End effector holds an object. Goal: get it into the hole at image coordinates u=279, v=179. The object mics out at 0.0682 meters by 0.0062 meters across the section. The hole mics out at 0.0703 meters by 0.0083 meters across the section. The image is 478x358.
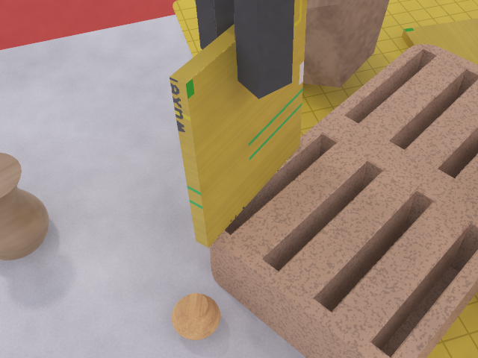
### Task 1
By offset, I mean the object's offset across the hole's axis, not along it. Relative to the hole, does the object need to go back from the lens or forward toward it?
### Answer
Back from the lens, 7.0 mm.
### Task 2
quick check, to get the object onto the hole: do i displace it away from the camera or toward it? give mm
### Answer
away from the camera, 7.0 mm
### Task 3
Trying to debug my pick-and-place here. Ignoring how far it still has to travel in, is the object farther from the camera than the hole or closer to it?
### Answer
Closer
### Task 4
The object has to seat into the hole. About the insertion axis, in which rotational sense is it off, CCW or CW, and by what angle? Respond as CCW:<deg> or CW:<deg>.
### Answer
CCW:8
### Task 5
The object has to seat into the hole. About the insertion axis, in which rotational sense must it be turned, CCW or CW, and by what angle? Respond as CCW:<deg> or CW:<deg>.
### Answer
CW:8
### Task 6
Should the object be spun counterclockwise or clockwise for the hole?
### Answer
Clockwise
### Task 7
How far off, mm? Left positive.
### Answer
12.0 mm
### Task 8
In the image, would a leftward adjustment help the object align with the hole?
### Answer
No
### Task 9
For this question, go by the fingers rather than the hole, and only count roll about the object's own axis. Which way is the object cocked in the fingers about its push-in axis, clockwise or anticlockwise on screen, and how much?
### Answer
anticlockwise, 20°
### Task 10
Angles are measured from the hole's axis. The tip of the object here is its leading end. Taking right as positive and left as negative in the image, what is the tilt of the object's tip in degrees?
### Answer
2°
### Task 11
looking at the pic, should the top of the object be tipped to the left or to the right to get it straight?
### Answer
right
